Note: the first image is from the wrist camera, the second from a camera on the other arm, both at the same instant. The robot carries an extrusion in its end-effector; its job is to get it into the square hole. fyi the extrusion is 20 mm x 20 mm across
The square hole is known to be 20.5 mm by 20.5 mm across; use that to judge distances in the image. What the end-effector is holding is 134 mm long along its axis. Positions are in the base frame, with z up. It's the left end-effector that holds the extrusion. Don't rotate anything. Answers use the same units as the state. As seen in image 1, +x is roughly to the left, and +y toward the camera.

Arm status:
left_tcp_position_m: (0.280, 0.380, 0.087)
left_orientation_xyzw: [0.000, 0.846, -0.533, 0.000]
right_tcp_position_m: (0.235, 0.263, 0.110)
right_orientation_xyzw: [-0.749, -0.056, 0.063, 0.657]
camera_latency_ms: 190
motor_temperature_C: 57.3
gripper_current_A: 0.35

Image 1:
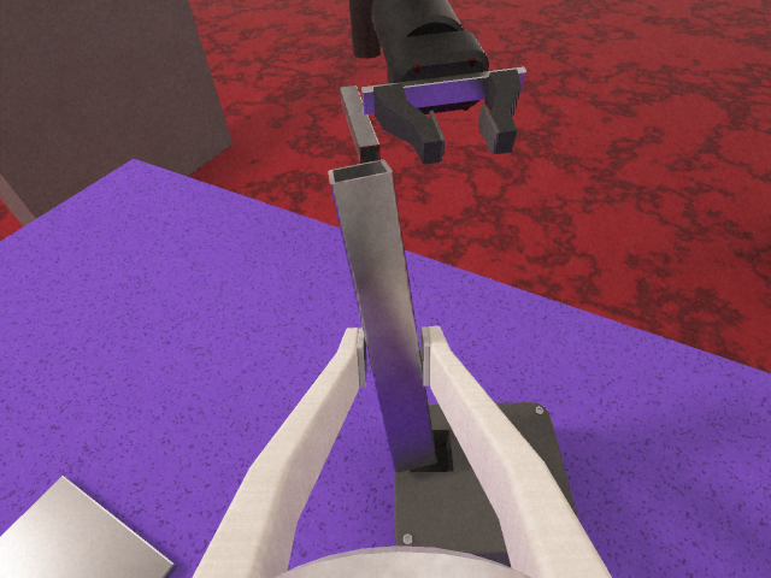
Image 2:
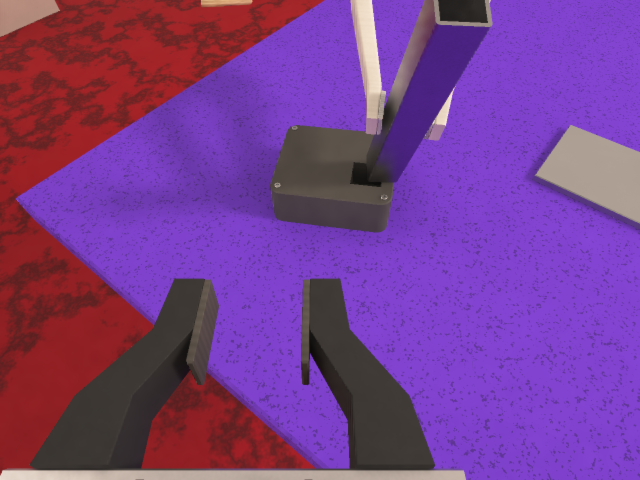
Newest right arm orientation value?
[-0.749, -0.056, 0.063, 0.657]

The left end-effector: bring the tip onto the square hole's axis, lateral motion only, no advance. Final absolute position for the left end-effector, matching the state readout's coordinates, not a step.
(0.271, 0.378, 0.087)

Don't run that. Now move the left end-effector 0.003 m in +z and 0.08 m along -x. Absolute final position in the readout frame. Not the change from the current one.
(0.200, 0.380, 0.090)
